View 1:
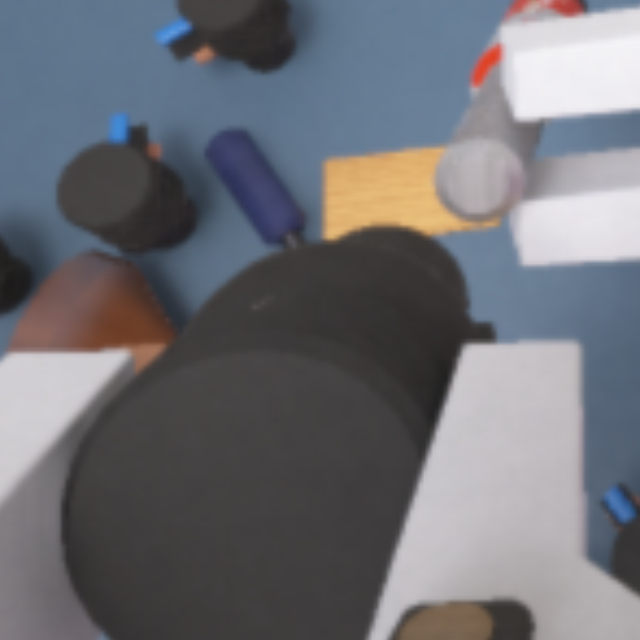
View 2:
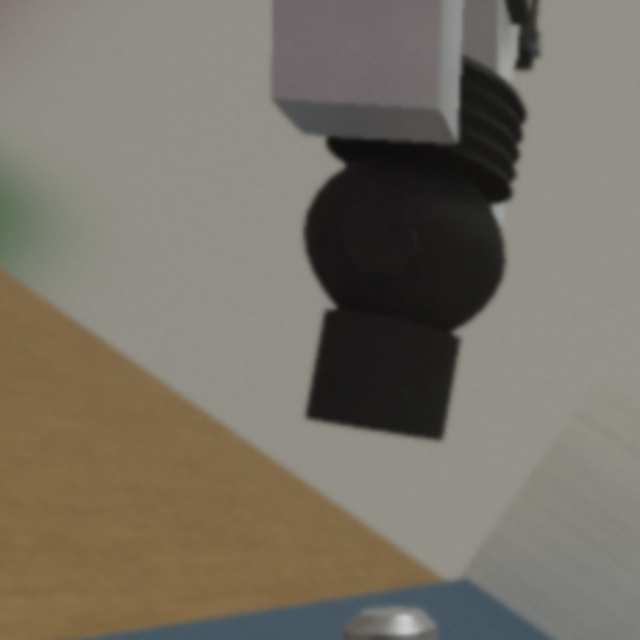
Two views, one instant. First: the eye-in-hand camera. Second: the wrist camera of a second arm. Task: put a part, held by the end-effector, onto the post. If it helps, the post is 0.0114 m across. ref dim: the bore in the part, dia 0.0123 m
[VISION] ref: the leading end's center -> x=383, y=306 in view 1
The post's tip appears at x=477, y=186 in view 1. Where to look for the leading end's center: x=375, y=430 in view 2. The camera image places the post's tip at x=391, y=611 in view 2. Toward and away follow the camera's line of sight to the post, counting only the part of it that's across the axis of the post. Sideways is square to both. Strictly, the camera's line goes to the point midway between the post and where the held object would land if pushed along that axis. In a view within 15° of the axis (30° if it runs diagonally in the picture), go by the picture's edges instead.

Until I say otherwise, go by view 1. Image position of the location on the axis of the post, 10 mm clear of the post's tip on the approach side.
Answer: x=465, y=214
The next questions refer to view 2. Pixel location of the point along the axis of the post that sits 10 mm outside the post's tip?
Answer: x=394, y=533
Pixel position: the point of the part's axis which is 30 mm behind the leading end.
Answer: x=414, y=218
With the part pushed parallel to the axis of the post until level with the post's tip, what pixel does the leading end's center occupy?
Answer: x=367, y=603
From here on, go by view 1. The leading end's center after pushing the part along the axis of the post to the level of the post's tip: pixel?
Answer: x=424, y=225
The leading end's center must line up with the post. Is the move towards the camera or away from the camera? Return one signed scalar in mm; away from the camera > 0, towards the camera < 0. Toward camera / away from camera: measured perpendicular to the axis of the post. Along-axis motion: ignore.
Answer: -7.3
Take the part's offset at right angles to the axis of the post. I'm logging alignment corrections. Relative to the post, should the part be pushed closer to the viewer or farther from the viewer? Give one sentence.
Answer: It should be pushed closer to the viewer.
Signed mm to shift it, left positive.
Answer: -3.9 mm
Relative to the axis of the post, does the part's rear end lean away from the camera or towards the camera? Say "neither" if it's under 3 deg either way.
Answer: towards
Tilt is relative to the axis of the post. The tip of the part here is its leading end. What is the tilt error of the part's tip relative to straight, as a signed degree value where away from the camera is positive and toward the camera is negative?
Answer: +8.2°
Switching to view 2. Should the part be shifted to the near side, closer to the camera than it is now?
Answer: Yes
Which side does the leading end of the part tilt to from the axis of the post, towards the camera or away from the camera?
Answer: away
